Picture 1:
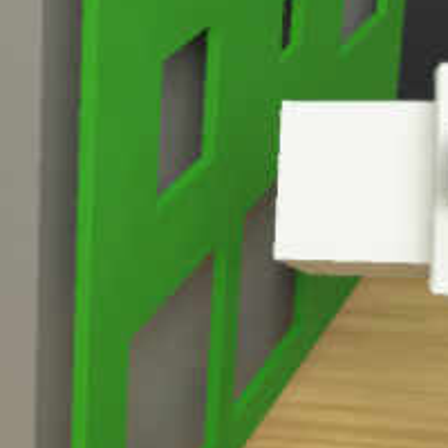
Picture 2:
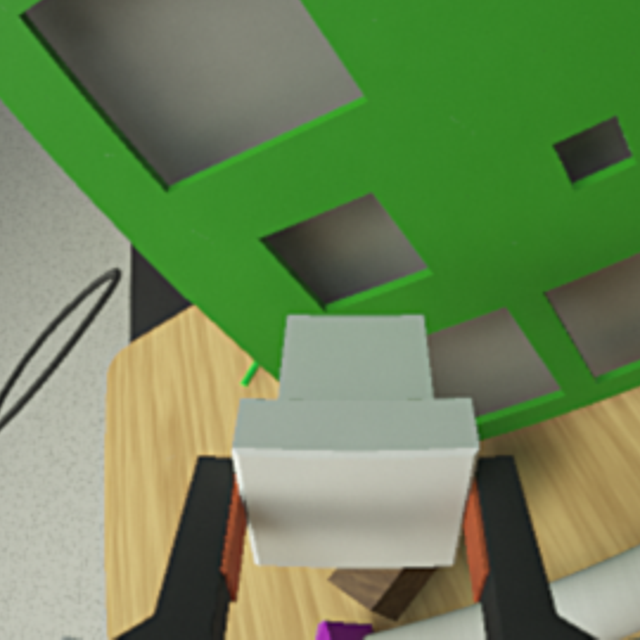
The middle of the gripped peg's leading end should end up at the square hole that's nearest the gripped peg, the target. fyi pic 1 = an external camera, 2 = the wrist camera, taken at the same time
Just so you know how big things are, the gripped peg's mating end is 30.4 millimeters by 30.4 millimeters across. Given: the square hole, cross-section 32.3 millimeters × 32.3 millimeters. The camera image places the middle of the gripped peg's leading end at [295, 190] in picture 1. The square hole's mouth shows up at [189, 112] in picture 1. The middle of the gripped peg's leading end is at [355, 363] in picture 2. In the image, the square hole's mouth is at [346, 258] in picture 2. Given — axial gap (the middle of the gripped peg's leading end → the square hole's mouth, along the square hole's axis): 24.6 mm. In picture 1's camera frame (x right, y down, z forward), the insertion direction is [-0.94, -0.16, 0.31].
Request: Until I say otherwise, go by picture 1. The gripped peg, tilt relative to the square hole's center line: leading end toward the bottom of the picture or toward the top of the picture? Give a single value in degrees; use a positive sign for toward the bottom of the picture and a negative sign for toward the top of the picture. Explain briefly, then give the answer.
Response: Leading end at [295, 190]
20 mm back along its center line: [394, 192]
If it were straight, that would be at [392, 209]
The difference has a component of 16.9 px toward the top of the picture
At about 5.1 px/mm, that's 16.9 / 5.1 = 3.3 mm
Its rear end leans asin(3.3 / 20) = 9° that way, so its leading end points toward the bottom of the picture
Answer: 9

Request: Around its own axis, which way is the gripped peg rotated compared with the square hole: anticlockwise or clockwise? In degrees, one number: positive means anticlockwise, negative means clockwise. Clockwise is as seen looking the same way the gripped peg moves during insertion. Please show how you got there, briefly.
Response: Across its leading end, its midline runs from [292, 266] to [299, 115]
Matched to the square hole, that would run from [301, 260] to [290, 118]
So it's rolled about 30° clockwise
Answer: -30

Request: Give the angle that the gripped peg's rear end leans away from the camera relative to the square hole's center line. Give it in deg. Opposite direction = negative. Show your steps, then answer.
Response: Leading end at [295, 190]
20 mm back along its center line: [394, 192]
If it were straight, that would be at [392, 209]
The difference has a component of 0.9 px further from the camera
At about 1.09 px/mm, that's 0.9 / 1.09 = 0.8 mm
Its rear end leans asin(0.8 / 20) = 2° that way, so its leading end points nearer to the camera
Answer: 2
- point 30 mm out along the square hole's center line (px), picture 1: [330, 138]
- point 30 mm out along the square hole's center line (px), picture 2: [342, 353]
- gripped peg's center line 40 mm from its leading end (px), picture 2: [355, 500]
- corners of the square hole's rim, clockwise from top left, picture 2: [257, 238], [372, 192], [433, 274], [325, 313]
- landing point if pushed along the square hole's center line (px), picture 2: [357, 287]
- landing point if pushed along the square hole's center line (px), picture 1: [181, 168]
